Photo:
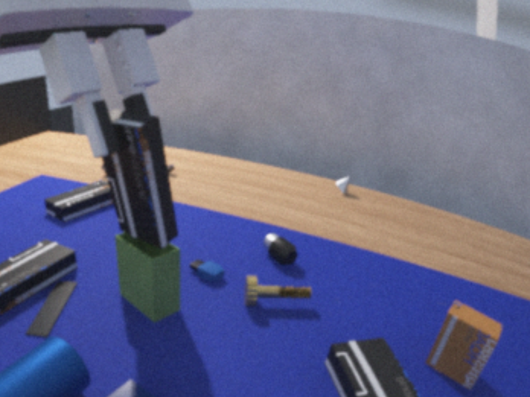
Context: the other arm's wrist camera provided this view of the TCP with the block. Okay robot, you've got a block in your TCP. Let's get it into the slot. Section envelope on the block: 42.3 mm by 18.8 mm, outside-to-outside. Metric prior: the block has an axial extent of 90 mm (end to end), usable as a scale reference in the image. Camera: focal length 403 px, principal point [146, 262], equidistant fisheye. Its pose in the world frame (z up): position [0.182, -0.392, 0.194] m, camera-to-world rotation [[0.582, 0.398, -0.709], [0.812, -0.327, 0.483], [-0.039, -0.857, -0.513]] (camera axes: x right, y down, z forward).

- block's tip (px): [148, 232]
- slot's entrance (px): [146, 241]
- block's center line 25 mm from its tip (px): [142, 204]
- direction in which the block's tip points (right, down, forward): [0.17, 0.76, 0.63]
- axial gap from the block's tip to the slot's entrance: 6.1 mm
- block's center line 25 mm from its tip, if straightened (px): [147, 201]
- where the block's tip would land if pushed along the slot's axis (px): [148, 240]
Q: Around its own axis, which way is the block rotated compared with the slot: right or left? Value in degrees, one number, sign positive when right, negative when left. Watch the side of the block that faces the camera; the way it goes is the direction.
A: +8
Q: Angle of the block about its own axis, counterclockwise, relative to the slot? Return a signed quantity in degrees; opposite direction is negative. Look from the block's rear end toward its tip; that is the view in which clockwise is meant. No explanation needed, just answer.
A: +8
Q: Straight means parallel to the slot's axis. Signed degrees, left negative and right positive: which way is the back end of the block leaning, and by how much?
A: -8°
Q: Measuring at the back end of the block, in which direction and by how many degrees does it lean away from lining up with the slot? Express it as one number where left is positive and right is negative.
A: +8°
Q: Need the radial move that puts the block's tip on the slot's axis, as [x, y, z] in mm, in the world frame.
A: [0.5, -2.7, 0.0]
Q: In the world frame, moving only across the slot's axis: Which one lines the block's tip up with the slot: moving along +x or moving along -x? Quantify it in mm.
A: 0.5 mm +x
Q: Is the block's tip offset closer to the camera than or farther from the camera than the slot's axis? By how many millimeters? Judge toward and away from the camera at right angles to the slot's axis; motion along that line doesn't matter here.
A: Hard to tell from this view: probably between 2.0 mm closer and 9.0 mm farther. I'd look again from closer, or from another side.
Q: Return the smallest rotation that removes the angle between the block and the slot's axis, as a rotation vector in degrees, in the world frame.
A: [-11, -3, 0]
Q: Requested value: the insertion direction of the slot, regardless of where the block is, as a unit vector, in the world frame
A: [0.00, 0.00, -1.00]
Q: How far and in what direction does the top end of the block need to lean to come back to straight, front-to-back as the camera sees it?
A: 9° away from the camera
